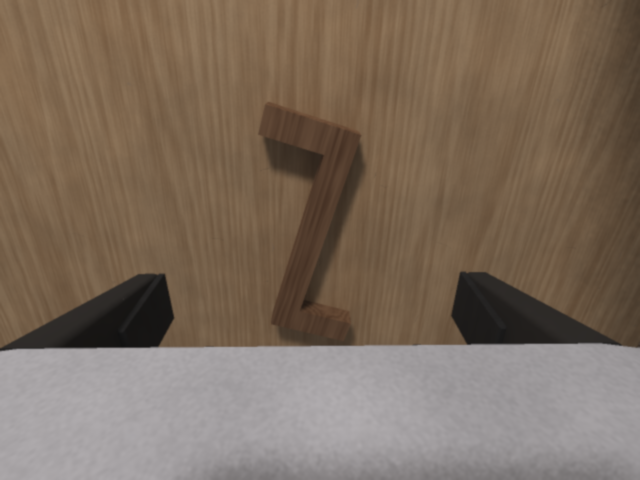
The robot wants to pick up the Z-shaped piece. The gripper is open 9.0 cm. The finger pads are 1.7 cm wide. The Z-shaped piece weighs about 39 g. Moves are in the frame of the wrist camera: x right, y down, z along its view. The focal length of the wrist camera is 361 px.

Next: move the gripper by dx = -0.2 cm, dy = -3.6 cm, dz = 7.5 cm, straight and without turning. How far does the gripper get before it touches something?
All the way
